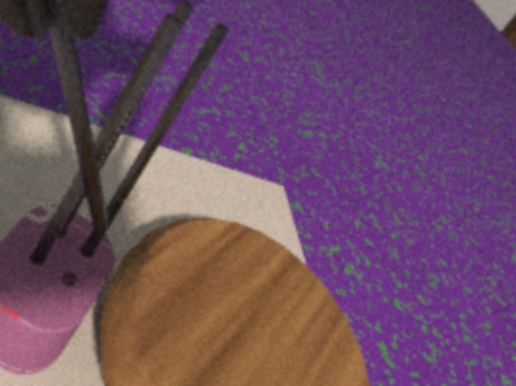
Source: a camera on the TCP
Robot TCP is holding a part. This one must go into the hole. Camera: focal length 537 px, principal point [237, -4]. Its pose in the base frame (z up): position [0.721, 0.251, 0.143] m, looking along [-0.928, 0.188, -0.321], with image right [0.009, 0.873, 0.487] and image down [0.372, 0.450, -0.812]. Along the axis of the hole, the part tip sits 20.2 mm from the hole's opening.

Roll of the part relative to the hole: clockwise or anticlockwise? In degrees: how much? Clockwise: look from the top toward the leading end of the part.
Can't tell exactly from this view: probably between 1° anticlockwise and 34° anticlockwise. I'd look again from closer, or from another side.
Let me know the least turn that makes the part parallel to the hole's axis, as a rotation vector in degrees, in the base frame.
[-26, -16, 0]
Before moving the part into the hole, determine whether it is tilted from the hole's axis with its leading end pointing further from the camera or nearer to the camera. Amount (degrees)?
Further, 22°
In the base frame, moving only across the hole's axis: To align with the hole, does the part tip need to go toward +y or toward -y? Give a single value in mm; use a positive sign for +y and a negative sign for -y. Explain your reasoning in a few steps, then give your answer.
Move to the right ≈ -0.1 mm, along [0.20, 0.98, 0.00]
Move further from the camera ≈ 0.0 mm, along [-0.98, 0.20, 0.00]
y: -0.1 × 0.98 + 0.0 × 0.2 = -0.1 mm
Final answer: -0.1
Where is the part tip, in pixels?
[101, 226]
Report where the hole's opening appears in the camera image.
[69, 278]
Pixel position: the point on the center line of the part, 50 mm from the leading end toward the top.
[72, 85]
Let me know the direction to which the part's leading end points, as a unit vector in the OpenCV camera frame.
[-0.04, 0.80, 0.60]
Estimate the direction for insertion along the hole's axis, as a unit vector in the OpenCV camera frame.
[-0.49, 0.81, 0.32]
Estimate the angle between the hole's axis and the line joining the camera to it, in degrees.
40°
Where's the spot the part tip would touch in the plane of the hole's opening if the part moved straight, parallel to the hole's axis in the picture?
[69, 278]
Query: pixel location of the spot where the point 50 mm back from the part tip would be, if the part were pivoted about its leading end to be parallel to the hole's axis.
[194, 71]
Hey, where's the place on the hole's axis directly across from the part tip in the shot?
[100, 226]
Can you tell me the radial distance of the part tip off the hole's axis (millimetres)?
0.1 mm
